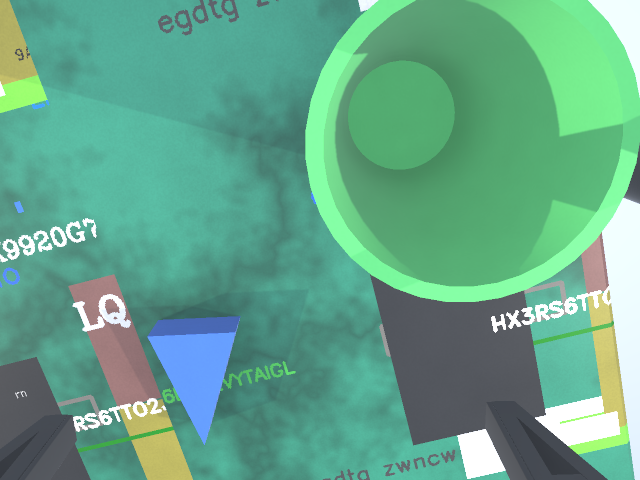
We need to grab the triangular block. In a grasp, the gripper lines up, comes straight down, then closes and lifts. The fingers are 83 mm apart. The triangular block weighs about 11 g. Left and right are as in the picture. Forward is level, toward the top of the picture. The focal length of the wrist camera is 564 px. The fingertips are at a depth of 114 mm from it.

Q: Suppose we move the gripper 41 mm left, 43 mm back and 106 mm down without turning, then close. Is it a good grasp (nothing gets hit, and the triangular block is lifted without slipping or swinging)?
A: Yes

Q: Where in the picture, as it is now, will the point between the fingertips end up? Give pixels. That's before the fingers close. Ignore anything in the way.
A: (197, 361)

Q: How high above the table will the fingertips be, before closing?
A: 6 mm

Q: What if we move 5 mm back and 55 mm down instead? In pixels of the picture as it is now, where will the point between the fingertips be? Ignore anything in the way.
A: (292, 329)

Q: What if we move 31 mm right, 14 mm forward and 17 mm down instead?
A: (422, 323)

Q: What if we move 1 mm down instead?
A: (280, 417)

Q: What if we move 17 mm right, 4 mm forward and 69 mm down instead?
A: (348, 285)

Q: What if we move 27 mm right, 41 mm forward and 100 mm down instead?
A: (371, 155)

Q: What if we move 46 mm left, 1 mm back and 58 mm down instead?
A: (139, 313)

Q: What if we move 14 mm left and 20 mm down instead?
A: (225, 371)
